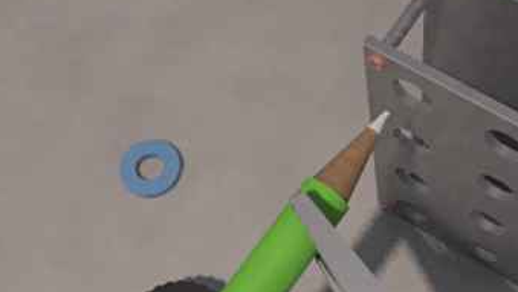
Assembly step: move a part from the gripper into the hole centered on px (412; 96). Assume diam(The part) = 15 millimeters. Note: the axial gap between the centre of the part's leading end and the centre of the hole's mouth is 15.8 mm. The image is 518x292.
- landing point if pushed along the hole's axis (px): [415, 71]
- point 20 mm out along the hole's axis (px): [378, 145]
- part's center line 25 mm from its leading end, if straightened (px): [340, 179]
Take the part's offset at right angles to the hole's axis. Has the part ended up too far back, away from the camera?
No
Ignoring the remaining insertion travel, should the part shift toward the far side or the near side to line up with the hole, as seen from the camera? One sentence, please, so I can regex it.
It should shift toward the far side.
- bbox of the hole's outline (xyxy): [391, 79, 433, 112]
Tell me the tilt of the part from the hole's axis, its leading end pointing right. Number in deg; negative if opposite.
+1
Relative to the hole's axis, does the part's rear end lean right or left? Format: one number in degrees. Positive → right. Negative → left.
-1
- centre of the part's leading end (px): [387, 112]
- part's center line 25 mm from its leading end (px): [338, 178]
